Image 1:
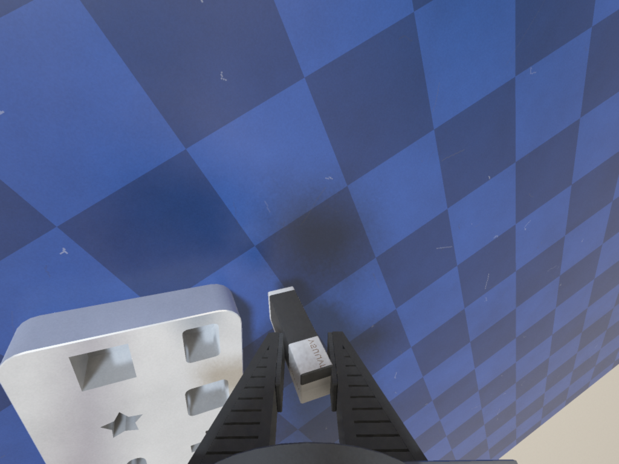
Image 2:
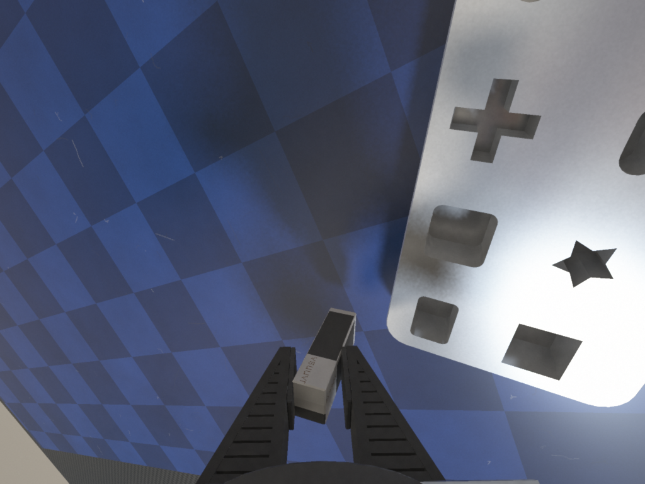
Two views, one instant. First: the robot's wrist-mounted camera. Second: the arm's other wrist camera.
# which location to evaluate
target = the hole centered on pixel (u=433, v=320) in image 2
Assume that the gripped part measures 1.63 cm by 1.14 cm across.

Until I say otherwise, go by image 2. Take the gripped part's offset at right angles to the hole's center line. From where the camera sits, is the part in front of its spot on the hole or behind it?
behind

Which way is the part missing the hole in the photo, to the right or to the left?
It's missing it to the left.

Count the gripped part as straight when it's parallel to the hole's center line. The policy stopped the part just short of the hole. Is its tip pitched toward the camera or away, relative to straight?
Its tip is pitched away from the camera.

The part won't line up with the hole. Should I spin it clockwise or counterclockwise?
Spin it 5° clockwise.

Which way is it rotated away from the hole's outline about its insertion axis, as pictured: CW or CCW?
CCW

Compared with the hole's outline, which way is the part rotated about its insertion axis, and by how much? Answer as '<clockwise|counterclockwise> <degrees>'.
counterclockwise 5

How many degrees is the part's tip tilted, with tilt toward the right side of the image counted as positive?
-3°

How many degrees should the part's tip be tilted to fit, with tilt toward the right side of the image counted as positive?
3°

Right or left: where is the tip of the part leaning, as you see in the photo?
left
